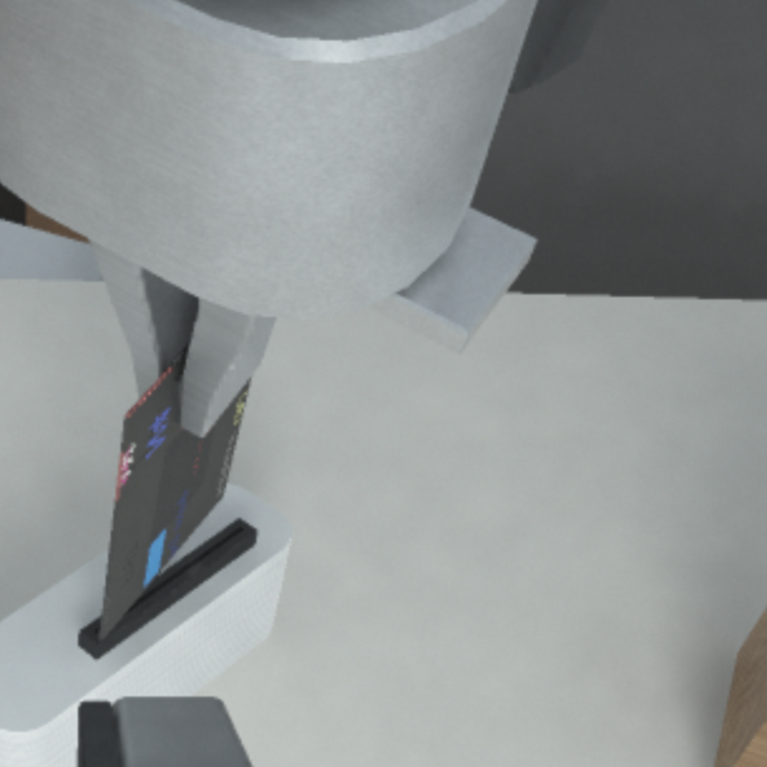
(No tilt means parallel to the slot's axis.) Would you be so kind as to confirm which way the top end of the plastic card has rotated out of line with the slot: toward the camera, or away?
Toward
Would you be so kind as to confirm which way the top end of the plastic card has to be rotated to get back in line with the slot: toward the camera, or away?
Away
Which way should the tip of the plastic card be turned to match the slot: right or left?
Right
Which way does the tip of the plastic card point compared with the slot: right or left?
Left
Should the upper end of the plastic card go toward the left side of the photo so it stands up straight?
Yes
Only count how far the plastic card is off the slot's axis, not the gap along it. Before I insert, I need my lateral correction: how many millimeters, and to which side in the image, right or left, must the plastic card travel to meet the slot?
2.5 mm, right
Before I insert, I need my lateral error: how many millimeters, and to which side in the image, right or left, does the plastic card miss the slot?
2.5 mm, left
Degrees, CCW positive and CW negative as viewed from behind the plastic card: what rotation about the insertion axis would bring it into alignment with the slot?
-10°
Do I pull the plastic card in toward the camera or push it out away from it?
Push it out away from the camera, 2.7 mm.
